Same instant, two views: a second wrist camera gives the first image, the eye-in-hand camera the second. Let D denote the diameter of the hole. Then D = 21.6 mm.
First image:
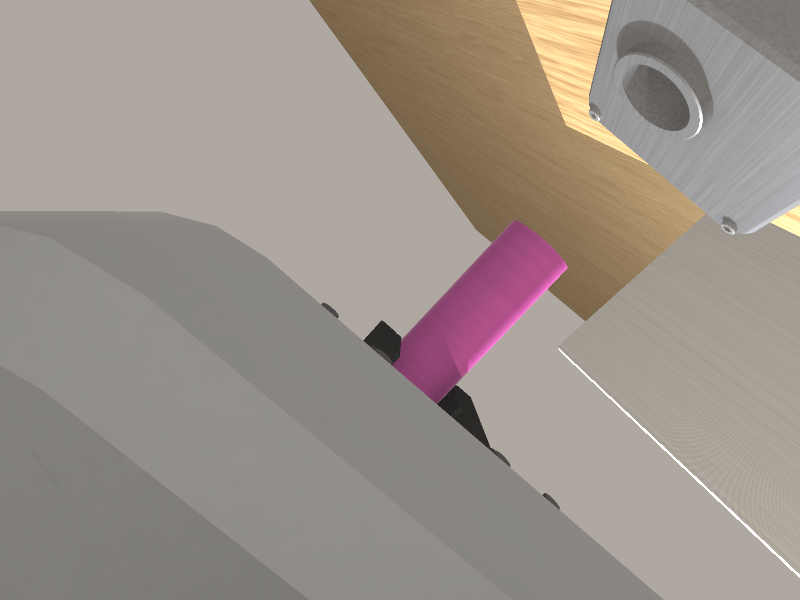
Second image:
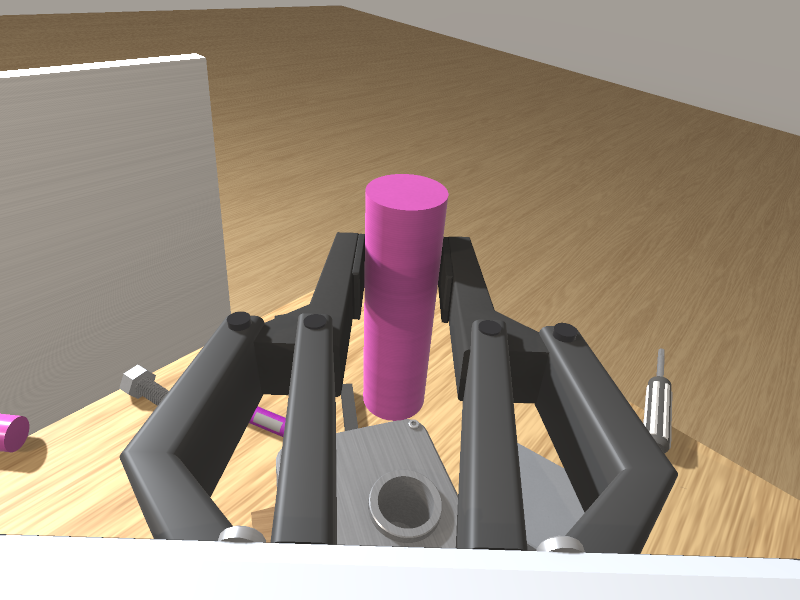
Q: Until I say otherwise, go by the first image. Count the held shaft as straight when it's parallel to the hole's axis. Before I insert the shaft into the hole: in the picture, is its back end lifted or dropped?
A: Dropped
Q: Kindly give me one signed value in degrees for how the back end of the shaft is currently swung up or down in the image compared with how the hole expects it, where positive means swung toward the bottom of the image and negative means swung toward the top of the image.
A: +4.1°
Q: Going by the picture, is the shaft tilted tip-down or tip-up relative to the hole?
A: tip-up
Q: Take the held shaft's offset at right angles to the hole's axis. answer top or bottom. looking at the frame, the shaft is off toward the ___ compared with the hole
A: bottom
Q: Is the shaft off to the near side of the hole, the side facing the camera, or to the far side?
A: far
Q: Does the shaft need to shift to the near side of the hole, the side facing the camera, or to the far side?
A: near
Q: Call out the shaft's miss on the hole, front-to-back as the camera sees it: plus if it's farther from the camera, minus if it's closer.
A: +12.9 mm
